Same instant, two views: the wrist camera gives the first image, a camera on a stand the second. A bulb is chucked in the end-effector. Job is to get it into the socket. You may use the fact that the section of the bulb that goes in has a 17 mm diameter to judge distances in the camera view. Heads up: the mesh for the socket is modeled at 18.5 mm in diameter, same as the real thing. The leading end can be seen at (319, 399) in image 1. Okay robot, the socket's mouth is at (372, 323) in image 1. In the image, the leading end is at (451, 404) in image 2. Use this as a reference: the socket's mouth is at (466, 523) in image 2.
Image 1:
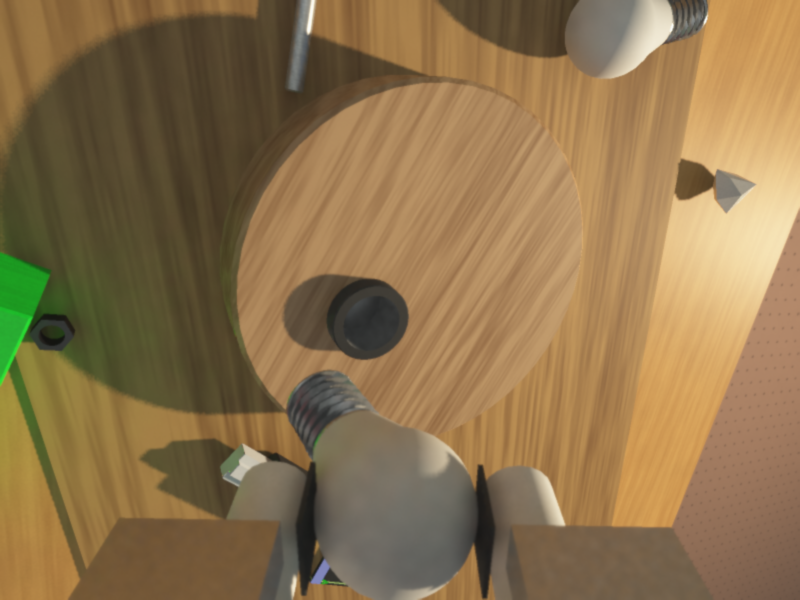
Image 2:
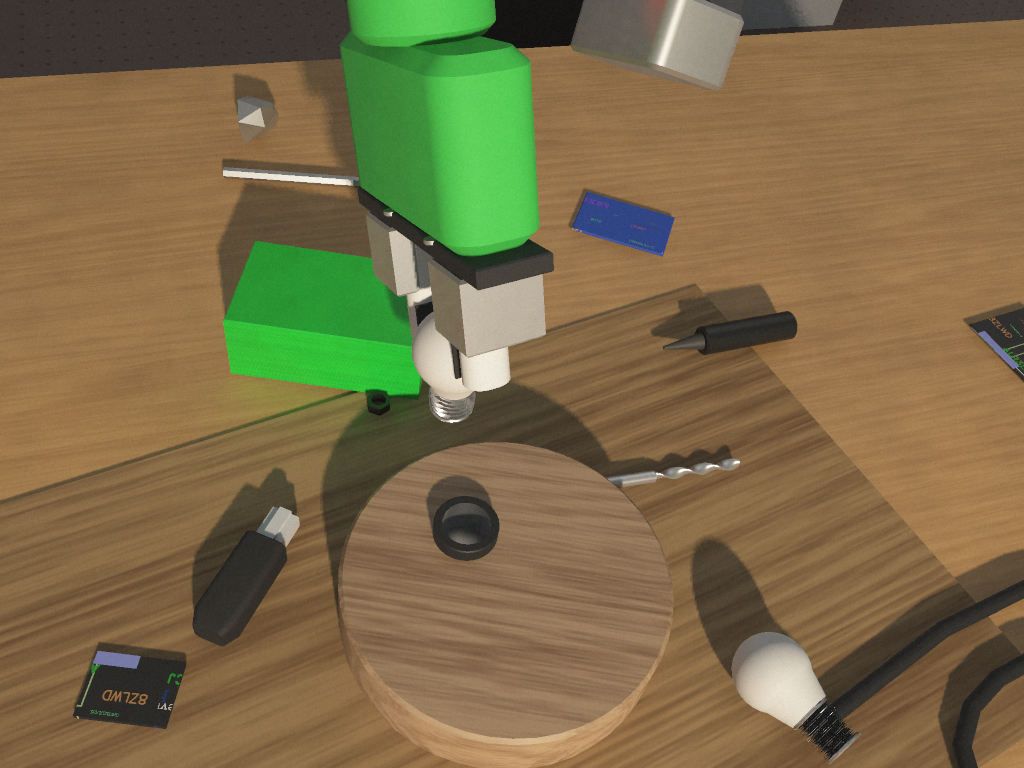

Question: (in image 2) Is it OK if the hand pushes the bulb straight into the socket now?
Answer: Not yet. Tilt the bulb's tail end 8° away from the camera, pivoting on its leading end. Shift the bulb 11.7 mm right and 25.2 mm toward the camera. Then slide it straight in.
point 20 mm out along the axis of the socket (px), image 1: (397, 352)
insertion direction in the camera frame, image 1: [-0.40, -0.36, 0.84]
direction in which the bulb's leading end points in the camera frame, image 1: [-0.50, -0.43, 0.76]
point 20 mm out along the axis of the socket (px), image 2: (471, 493)
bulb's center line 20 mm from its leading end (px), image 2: (453, 374)
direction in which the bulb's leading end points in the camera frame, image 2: [-0.09, 0.53, 0.84]
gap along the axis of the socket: 38.8 mm
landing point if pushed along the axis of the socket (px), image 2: (444, 465)
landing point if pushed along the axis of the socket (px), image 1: (282, 329)
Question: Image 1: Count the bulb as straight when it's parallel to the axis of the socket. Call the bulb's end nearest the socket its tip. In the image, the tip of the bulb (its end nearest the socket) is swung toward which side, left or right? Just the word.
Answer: left
